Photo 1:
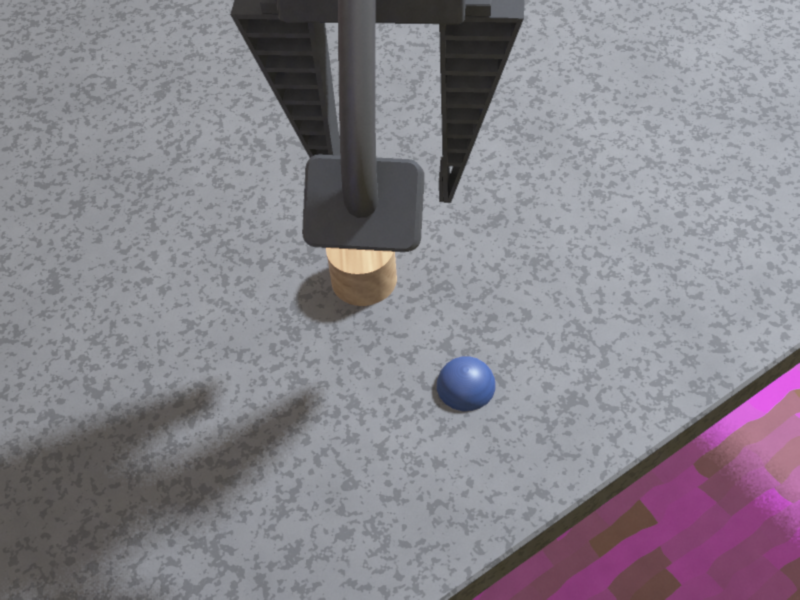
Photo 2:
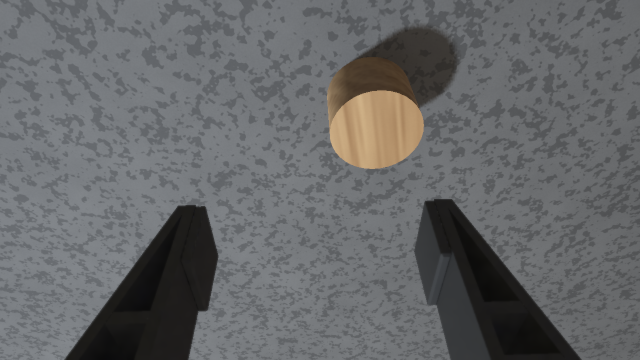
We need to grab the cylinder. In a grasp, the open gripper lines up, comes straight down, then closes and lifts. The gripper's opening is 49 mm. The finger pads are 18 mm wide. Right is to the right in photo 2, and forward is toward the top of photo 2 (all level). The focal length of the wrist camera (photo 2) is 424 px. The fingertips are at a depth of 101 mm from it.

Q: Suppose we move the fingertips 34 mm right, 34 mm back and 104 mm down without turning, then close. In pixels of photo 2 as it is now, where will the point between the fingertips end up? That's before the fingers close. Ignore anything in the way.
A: (383, 116)

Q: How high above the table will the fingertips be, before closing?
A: 17 mm

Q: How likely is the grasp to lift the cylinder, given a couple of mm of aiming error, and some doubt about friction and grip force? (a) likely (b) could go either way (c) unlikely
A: b

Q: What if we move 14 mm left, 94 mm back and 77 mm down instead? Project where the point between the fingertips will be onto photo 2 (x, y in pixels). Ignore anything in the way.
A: (286, 243)

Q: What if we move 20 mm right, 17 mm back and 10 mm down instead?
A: (385, 241)

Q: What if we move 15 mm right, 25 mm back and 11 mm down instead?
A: (366, 257)

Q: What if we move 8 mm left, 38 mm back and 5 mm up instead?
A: (288, 331)

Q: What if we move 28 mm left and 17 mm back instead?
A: (210, 276)

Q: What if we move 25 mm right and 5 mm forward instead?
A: (423, 211)

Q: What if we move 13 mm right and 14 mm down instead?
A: (364, 188)
